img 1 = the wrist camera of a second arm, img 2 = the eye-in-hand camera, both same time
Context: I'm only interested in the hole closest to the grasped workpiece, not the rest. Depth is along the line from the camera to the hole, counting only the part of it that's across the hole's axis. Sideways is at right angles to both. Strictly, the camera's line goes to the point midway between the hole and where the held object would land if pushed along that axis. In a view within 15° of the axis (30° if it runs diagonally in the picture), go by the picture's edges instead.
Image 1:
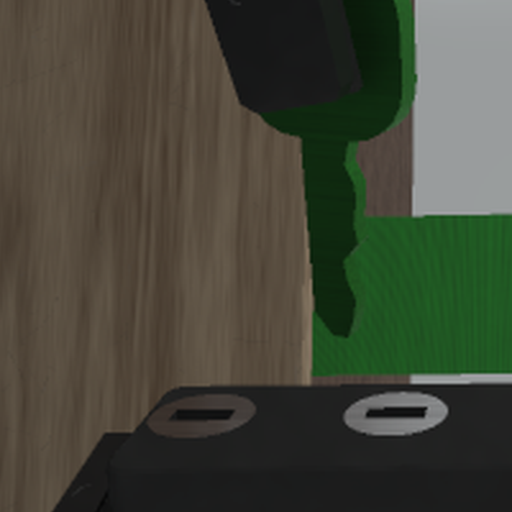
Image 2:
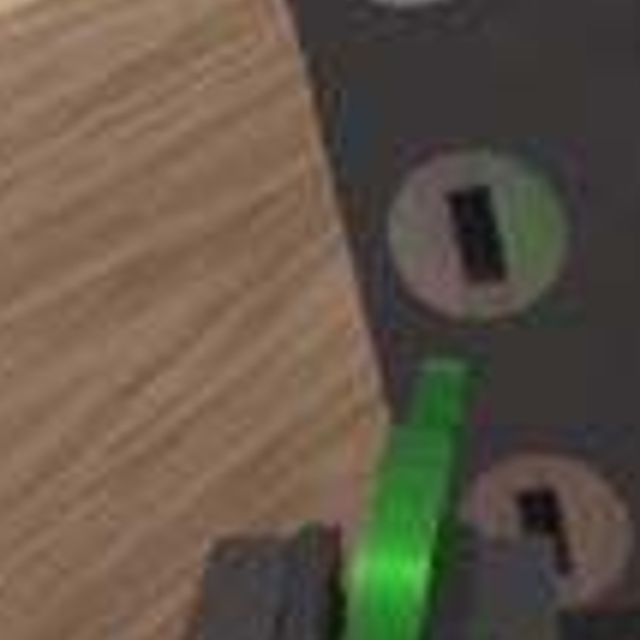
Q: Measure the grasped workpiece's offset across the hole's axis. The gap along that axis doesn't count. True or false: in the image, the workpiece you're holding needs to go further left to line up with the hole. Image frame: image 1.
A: False
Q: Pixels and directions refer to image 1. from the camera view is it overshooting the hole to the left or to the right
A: to the left
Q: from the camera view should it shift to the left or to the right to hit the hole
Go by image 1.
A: to the right
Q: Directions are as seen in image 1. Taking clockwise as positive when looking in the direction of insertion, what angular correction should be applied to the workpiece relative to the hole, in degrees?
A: -19°
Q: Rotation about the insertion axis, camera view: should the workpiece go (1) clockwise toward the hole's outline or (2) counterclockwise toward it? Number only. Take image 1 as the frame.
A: 2
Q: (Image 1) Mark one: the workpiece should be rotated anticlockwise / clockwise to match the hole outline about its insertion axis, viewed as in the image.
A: anticlockwise
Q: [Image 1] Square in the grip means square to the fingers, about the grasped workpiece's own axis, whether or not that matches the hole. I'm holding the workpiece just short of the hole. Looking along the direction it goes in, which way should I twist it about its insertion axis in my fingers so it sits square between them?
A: Counterclockwise
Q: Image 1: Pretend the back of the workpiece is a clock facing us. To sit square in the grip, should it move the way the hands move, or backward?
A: It should move backward, 9°.
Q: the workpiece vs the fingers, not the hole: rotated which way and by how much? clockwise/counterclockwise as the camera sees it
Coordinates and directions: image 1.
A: clockwise, 9°
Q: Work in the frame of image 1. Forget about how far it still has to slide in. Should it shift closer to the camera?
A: Yes
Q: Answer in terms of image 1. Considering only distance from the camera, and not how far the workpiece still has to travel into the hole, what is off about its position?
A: It is too far from the camera
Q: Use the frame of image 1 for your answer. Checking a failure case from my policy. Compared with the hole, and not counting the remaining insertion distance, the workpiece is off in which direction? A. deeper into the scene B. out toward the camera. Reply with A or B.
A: A
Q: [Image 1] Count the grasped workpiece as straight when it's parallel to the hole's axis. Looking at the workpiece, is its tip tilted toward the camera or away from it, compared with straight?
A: away
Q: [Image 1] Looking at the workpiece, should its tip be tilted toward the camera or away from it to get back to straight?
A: toward
